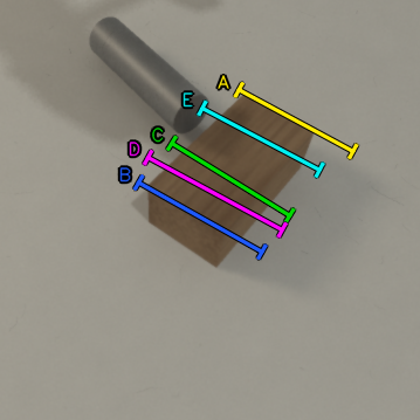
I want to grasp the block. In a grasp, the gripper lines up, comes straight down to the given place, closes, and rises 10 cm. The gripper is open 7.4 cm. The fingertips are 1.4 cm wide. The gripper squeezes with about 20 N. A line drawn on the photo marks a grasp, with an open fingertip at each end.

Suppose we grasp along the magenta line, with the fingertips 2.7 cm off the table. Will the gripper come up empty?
No.
